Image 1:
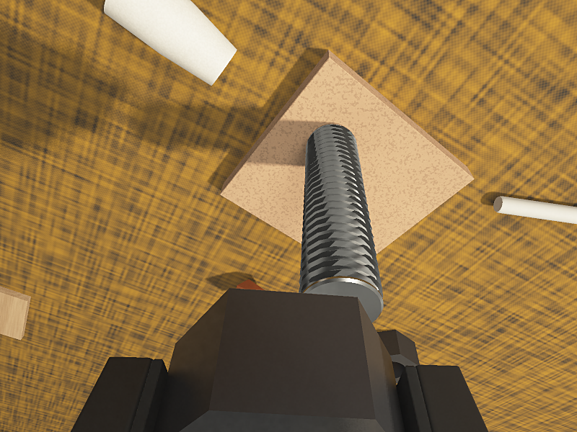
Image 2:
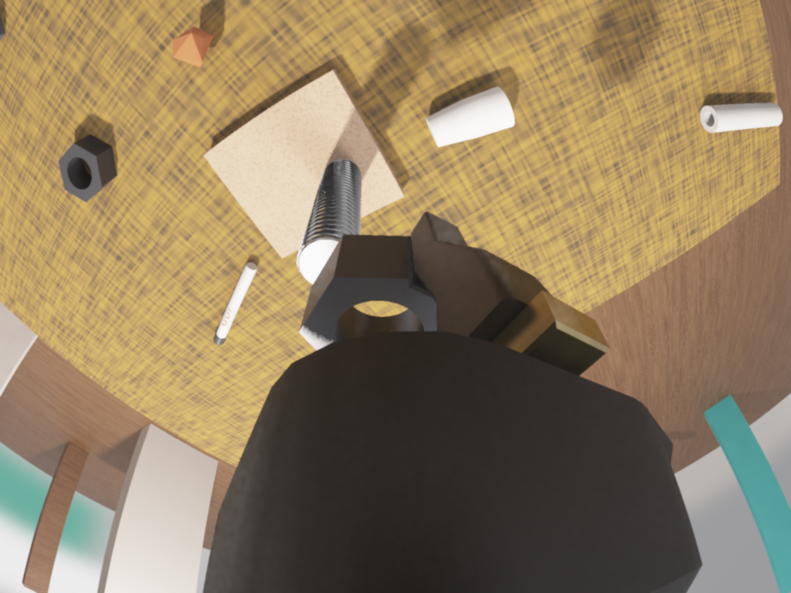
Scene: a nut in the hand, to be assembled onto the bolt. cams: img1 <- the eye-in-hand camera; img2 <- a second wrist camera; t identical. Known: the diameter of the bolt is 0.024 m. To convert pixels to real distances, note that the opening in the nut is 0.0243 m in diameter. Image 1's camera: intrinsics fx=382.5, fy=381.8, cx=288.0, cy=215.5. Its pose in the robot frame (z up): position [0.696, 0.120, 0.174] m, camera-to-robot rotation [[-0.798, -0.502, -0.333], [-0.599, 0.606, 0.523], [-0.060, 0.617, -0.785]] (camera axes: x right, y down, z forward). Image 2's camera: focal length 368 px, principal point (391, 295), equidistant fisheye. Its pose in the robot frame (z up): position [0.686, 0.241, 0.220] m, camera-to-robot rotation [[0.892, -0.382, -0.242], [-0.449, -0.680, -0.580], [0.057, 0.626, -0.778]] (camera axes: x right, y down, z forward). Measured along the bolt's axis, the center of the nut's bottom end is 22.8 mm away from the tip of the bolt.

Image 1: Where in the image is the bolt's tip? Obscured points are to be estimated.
(340, 308)
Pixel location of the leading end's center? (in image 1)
(284, 349)
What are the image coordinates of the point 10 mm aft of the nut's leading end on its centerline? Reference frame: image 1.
(283, 398)
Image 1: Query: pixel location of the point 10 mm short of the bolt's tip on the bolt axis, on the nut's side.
(342, 340)
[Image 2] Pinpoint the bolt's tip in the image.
(328, 265)
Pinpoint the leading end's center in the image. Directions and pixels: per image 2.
(381, 288)
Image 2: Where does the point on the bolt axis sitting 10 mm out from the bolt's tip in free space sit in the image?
(325, 281)
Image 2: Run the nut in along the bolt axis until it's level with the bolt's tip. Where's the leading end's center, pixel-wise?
(379, 249)
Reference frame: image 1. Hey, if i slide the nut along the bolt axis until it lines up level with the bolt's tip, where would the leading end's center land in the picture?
(290, 269)
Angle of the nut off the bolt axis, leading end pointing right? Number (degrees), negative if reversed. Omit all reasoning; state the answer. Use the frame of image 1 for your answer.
-2
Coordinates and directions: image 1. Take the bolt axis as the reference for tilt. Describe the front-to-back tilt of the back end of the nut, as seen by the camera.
Leaning away from the camera
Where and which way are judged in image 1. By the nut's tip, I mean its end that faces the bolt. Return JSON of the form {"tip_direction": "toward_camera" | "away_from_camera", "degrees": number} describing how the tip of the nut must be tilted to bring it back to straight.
{"tip_direction": "away_from_camera", "degrees": 3}
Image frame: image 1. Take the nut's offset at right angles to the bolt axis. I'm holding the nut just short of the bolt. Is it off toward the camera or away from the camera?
It's off toward the camera.
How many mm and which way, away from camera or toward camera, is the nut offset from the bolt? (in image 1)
15.2 mm toward the camera.
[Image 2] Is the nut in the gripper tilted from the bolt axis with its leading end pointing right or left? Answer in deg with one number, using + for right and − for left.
+4
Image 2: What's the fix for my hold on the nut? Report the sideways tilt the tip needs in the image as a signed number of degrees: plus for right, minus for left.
-4°
